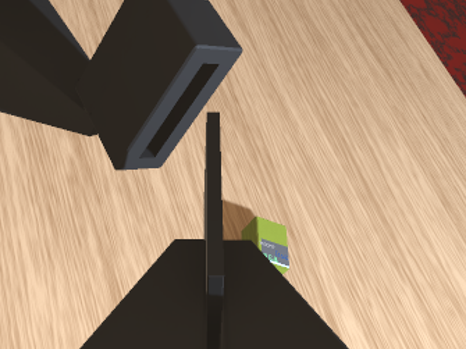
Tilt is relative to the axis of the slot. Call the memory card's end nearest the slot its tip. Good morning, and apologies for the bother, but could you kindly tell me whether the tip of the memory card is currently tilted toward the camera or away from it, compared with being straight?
Away
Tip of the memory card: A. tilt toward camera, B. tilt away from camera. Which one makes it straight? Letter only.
A
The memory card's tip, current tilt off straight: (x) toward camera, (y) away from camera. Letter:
y
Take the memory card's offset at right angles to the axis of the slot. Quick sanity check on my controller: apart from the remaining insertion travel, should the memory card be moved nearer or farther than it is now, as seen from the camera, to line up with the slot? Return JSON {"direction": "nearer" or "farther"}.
{"direction": "farther"}
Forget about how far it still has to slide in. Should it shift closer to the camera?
No
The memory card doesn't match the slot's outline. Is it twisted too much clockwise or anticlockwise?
anticlockwise
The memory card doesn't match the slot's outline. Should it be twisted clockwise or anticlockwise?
clockwise
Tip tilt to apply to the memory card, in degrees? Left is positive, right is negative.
+20°
